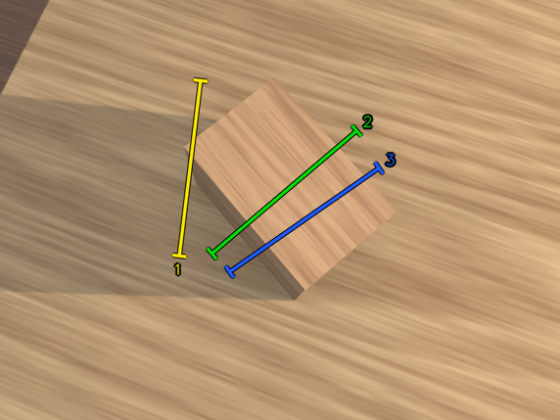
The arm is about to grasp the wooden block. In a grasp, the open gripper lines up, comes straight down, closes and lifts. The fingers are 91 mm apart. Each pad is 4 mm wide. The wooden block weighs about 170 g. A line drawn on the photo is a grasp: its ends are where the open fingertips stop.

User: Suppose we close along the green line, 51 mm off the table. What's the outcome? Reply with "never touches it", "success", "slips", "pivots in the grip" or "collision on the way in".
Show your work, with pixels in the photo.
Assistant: Open fingertips: (211, 253) and (356, 130)
Way in: clear.
The fingers overlap it by 13 mm from their tips.
Width at the pads: 53 mm
Once gripped, the pads press on it head-on.
Weight: about 170 g
Center of mass: (284, 196), 1 mm horizontally from the middle of where it's gripped
The pads can hold that.
Answer: success
